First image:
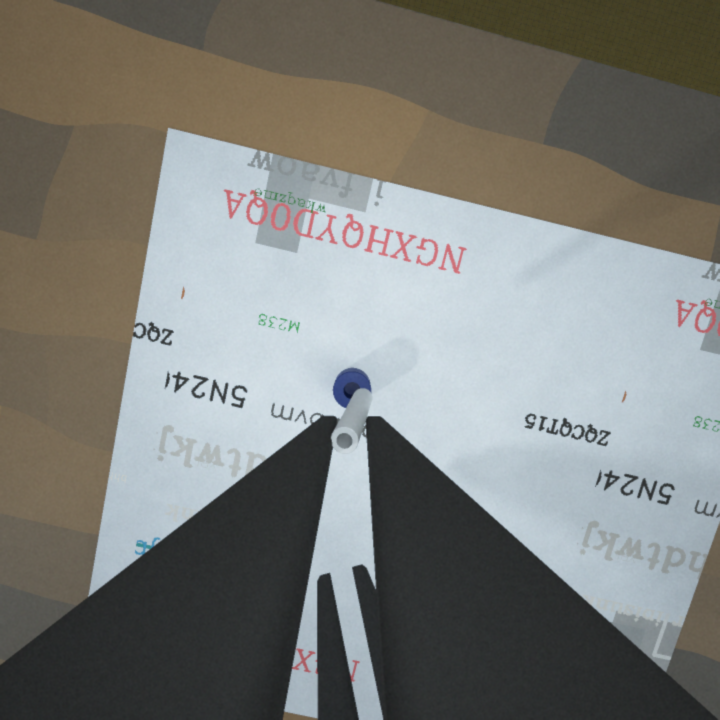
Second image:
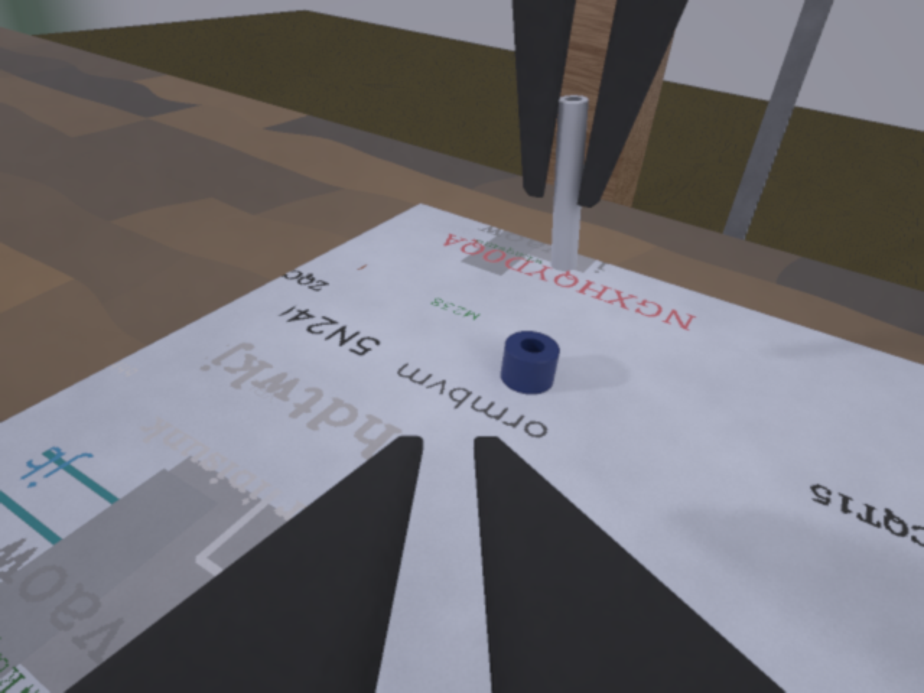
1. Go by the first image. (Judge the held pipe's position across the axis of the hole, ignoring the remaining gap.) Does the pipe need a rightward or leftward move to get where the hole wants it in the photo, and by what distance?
Leftward, 5 mm
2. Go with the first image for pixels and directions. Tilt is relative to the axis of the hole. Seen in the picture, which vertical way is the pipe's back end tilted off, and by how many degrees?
Down, 2°
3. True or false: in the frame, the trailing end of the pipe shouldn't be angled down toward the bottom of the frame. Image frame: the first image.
True
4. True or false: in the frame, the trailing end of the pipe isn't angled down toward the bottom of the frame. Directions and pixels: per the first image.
False
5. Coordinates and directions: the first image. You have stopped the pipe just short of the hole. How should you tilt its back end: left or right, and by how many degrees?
Right, 7°
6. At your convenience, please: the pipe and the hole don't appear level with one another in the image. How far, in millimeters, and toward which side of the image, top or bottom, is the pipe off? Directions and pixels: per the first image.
Toward the top, 3 mm
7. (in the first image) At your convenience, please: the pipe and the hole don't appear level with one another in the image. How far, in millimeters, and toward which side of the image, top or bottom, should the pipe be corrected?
Toward the bottom, 3 mm
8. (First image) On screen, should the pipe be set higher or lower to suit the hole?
lower
